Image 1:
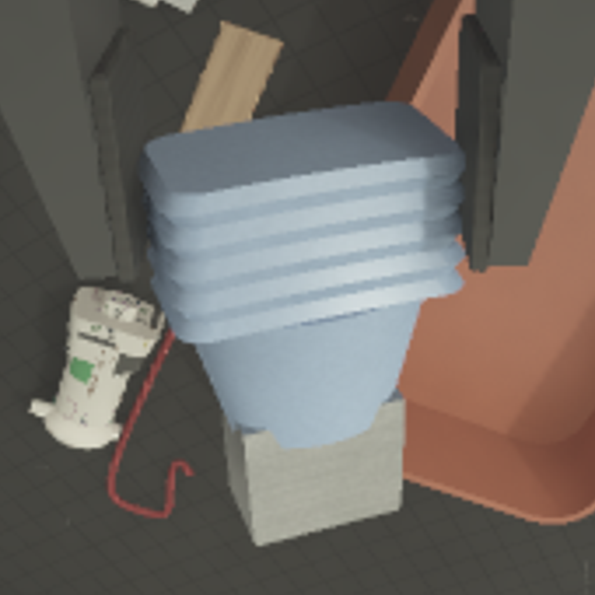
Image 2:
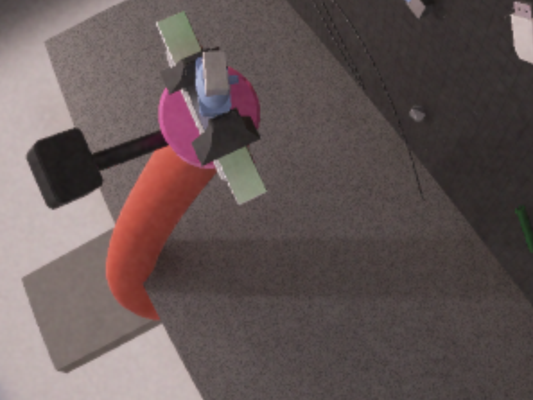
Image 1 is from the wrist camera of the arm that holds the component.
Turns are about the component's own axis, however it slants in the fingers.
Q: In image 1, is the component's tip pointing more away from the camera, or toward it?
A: Away

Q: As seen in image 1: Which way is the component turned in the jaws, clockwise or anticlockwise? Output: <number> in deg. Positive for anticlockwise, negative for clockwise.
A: +19

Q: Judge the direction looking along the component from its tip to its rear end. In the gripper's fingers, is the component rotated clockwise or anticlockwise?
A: Clockwise

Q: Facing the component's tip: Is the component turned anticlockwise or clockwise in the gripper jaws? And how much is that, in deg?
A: 19 degrees clockwise

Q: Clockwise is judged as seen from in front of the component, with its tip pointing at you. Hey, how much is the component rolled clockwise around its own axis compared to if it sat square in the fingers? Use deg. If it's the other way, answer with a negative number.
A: +19
